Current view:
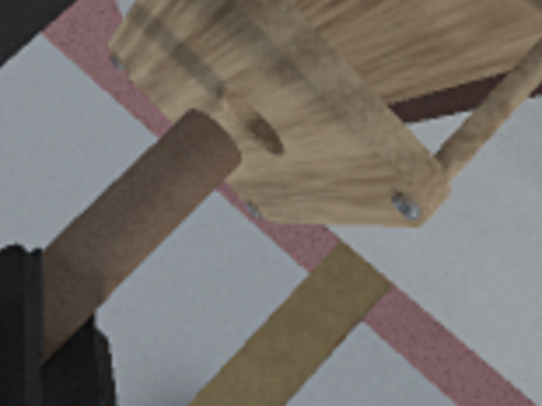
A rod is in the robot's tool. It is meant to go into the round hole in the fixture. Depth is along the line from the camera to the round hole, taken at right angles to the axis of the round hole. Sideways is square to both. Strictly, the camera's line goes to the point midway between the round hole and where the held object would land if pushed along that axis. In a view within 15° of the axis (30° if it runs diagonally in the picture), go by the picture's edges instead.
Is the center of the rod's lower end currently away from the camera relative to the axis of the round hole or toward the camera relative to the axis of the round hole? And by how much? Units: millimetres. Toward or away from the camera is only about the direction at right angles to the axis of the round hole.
Hard to tell from this view: somewhere between 8.0 mm toward and 4.0 mm away. I'd look again from closer, or from another side.
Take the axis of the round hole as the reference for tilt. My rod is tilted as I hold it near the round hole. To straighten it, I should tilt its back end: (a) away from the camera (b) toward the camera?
a
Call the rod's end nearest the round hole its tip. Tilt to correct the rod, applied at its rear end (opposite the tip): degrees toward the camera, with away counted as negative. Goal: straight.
-6°
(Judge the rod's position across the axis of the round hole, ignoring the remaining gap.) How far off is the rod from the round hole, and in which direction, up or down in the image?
2.9 mm up
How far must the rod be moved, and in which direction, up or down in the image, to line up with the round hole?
2.9 mm down
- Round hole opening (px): (249, 121)
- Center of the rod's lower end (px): (214, 136)
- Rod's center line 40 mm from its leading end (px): (74, 274)
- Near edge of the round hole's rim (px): (258, 113)
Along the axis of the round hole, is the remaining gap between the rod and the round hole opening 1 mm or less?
No
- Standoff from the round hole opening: 8.4 mm
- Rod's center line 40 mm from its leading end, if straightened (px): (72, 275)
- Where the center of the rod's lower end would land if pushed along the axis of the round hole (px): (242, 109)
